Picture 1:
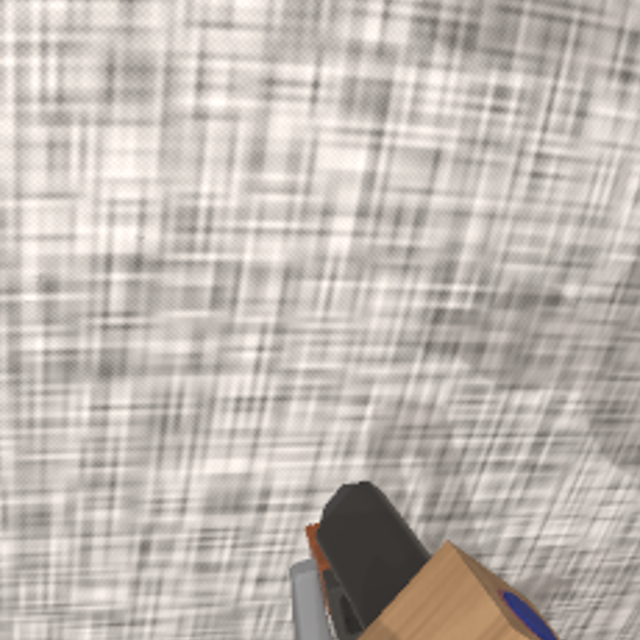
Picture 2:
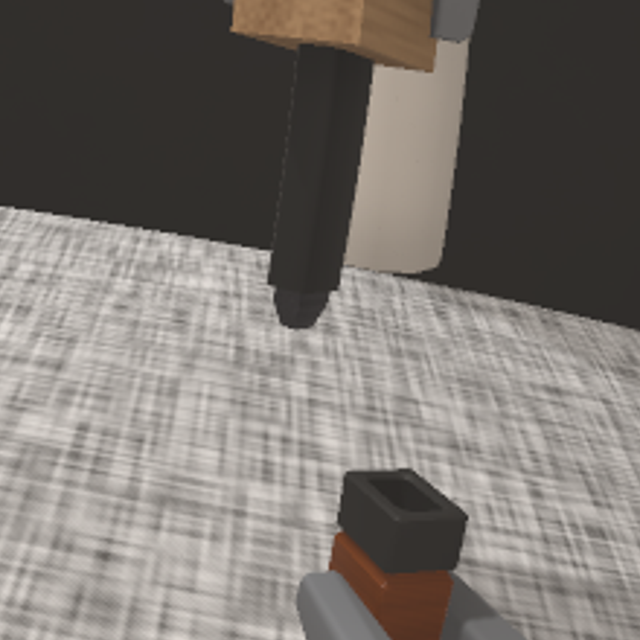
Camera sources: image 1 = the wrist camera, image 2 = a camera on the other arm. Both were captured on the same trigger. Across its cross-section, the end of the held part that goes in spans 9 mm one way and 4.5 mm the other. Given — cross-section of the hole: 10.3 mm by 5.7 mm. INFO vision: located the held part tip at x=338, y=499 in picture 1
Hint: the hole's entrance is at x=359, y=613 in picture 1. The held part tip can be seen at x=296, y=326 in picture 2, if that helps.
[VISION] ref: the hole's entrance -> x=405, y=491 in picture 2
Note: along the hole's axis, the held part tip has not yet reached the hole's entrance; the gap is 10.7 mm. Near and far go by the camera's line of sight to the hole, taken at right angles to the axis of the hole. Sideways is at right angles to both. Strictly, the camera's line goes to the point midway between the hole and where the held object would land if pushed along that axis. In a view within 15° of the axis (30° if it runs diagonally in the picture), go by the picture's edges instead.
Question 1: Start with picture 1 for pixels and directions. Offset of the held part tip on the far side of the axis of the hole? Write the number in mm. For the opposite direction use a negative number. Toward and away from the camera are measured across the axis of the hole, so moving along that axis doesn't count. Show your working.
Picture 1: tip at x=338, y=499, hole at x=359, y=613
Picture 2: tip at x=296, y=326, hole at x=405, y=491
Let g be the gap along the axis, d the offset away from picture 1's camera, and s the offset to the right in picture 1
s ≈ 4.5 mm
In picture 1 it looks -18.0 mm out along the axis: 0.65 g + 0.76 d - 0.01 s = -18.0
In picture 2 it looks 19.5 mm out along the axis: 0.94 g - 0.26 d + 0.23 s = 19.5
Solving: g = 10.6 mm, d = -32.7 mm
Answer: -32.7
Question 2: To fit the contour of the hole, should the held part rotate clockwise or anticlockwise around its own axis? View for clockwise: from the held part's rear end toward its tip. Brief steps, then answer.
Across its tip, its midline runs from x=328, y=511 to x=348, y=487
Matched to the hole, that would run from x=341, y=512 to x=335, y=485
So it's rolled about 53° clockwise
Answer: Anticlockwise
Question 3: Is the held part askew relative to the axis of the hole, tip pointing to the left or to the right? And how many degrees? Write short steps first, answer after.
Tip at x=338, y=499
30 mm back along its center line: x=407, y=606
If it were straight, that would be at x=389, y=612
The difference has a component of 18.4 px to the right
At about 7.29 px/mm, that's 18.4 / 7.29 = 2.5 mm
Its rear end leans asin(2.5 / 30) = 5° that way, so its tip points to the left
Answer: Left, 5 deg
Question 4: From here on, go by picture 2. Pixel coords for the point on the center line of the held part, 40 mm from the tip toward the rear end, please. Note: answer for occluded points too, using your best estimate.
x=339, y=35
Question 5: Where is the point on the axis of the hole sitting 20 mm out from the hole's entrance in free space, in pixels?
x=432, y=316
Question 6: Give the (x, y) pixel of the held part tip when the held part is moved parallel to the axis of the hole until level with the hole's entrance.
x=288, y=400
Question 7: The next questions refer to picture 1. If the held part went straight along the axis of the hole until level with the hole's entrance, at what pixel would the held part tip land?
x=323, y=466
